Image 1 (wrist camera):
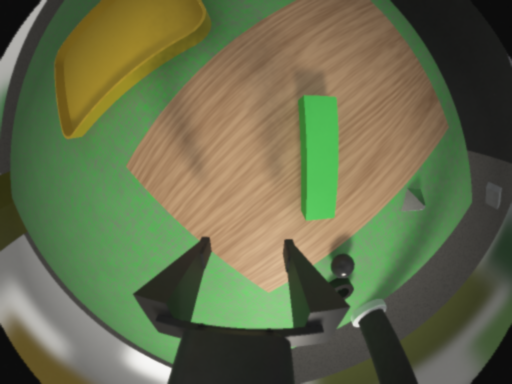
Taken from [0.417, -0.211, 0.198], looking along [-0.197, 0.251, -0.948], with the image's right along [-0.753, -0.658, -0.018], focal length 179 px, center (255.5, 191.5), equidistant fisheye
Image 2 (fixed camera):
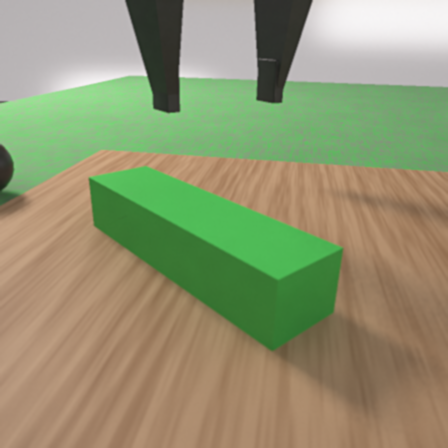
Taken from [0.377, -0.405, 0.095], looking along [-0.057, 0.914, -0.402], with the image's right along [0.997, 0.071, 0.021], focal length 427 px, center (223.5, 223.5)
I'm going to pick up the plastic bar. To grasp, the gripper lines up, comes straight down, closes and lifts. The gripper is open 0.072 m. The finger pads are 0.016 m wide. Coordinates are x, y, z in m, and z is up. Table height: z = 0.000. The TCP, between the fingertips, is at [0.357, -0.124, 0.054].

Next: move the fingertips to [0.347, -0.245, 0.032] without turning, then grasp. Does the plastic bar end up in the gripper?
No
